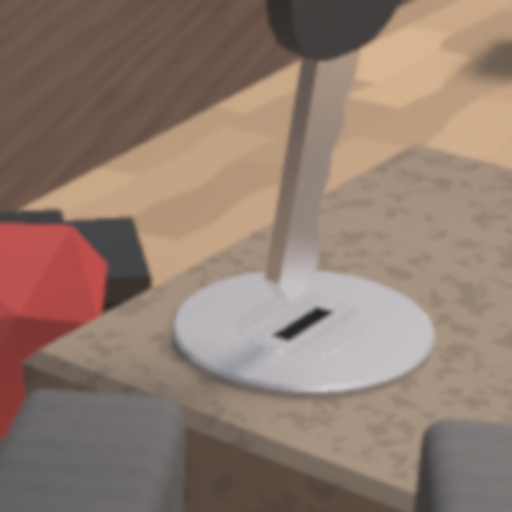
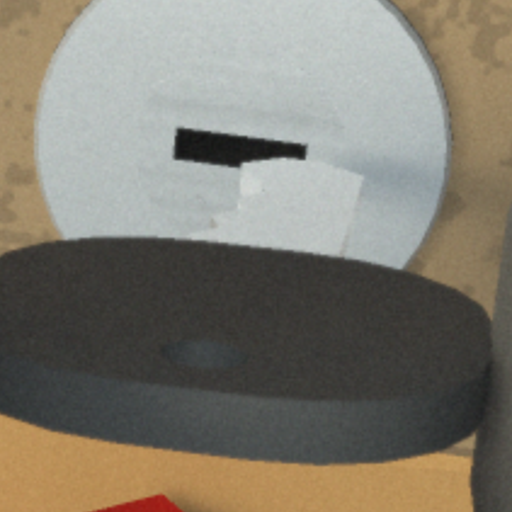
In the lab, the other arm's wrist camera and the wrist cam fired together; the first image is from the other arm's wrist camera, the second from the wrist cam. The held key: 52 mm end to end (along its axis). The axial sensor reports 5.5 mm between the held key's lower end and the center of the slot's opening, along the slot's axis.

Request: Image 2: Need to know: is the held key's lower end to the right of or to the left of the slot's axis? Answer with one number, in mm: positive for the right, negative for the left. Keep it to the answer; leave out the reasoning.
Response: 4.4
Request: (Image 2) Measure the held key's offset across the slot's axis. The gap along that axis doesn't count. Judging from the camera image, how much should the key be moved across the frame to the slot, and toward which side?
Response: 4.4 mm toward the left
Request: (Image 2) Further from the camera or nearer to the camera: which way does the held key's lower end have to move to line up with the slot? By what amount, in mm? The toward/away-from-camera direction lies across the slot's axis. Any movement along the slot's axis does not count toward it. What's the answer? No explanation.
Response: Further, 1.0 mm
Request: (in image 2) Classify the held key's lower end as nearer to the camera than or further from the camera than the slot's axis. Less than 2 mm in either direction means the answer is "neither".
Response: neither
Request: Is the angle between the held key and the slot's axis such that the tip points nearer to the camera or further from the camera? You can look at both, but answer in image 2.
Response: Further
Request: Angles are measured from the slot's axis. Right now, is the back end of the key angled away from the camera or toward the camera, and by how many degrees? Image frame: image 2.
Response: Toward the camera, 6 degrees
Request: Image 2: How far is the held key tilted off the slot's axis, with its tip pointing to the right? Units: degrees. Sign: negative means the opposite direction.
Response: 4
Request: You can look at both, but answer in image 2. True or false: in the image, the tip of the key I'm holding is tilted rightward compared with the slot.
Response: True
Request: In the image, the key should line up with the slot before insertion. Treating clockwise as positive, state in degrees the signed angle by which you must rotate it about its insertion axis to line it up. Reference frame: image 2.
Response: +3°
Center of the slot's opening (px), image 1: (303, 324)
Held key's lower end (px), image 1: (288, 295)
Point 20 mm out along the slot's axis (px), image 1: (311, 151)
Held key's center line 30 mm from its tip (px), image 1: (338, 15)
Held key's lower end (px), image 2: (300, 173)
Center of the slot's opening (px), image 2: (239, 151)
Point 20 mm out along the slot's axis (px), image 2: (217, 251)
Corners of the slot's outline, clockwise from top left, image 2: (176, 126), (307, 144), (303, 176), (172, 159)
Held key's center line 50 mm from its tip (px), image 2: (191, 405)
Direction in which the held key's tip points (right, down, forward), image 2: [0.17, -0.26, 0.95]
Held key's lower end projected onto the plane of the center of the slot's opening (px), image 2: (303, 149)
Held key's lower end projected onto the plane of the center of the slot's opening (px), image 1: (286, 340)
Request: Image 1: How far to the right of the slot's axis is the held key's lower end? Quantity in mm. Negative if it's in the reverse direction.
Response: -1.7
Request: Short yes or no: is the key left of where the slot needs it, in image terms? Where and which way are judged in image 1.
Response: Yes
